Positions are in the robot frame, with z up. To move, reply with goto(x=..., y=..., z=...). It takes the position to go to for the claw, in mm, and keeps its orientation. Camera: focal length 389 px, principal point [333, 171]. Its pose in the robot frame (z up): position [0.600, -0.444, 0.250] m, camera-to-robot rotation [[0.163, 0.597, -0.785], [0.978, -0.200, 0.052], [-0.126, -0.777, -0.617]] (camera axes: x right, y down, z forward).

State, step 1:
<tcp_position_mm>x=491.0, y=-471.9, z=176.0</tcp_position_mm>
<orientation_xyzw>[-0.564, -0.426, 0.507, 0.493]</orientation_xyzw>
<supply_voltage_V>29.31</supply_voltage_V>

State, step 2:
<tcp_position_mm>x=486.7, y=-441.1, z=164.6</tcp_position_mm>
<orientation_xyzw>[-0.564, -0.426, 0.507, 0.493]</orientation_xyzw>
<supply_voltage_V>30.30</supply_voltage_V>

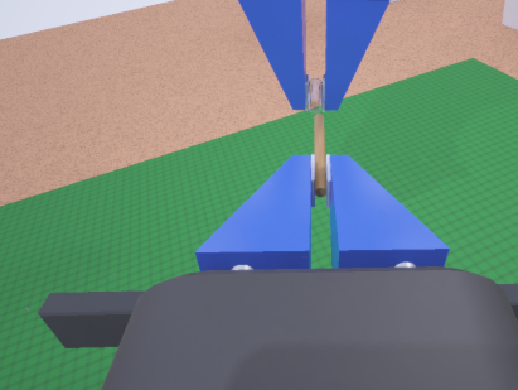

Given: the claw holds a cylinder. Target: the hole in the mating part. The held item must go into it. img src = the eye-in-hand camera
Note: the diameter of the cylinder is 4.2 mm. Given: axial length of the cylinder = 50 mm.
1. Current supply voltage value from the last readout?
30.30 V

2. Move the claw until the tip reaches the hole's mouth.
goto(x=476.4, y=-441.8, z=165.0)

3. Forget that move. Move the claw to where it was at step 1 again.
goto(x=491.0, y=-471.9, z=176.0)
